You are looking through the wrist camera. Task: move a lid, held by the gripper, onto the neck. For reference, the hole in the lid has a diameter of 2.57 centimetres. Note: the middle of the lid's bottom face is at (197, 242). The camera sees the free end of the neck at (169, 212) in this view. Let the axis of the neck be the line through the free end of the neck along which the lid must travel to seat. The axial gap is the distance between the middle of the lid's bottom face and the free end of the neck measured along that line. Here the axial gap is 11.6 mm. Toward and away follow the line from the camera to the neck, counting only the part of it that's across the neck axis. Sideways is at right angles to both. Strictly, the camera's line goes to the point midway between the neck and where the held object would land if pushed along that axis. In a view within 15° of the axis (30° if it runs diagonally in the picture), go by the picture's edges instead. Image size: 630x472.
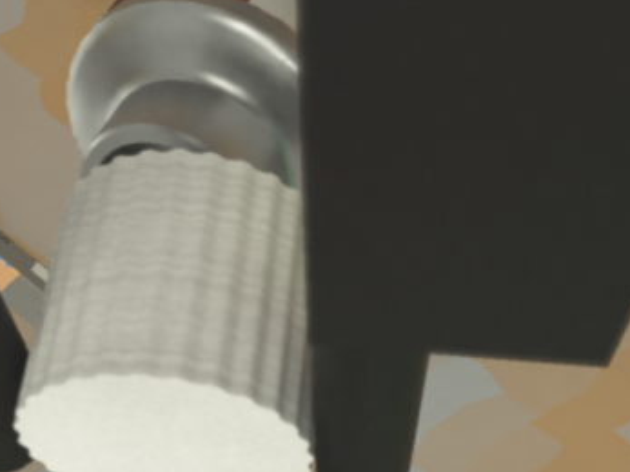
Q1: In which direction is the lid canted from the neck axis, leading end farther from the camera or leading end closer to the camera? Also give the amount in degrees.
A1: 4° closer

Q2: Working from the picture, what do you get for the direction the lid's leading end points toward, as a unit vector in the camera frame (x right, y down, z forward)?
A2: [0.08, -0.89, 0.45]

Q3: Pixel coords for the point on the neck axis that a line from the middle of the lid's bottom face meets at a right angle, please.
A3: (131, 273)

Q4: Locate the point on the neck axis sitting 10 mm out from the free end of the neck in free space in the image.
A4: (137, 264)

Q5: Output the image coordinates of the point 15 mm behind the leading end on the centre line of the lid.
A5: (179, 357)

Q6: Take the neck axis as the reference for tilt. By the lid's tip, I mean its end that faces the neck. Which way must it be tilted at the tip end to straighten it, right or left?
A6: right

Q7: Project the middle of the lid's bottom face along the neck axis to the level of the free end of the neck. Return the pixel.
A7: (234, 180)

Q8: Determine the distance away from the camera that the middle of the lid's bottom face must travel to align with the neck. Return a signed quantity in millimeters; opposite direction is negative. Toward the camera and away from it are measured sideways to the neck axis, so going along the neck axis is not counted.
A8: 10.6
